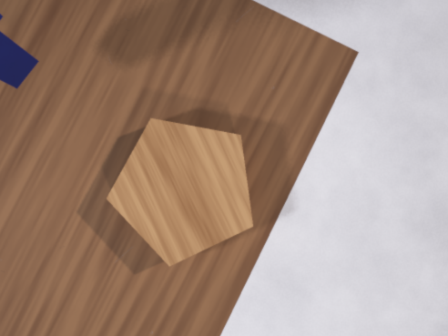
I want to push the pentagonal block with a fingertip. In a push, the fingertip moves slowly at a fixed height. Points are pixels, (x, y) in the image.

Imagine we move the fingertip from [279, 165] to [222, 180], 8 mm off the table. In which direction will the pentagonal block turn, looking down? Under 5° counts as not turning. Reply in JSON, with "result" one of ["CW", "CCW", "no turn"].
{"result": "no turn"}
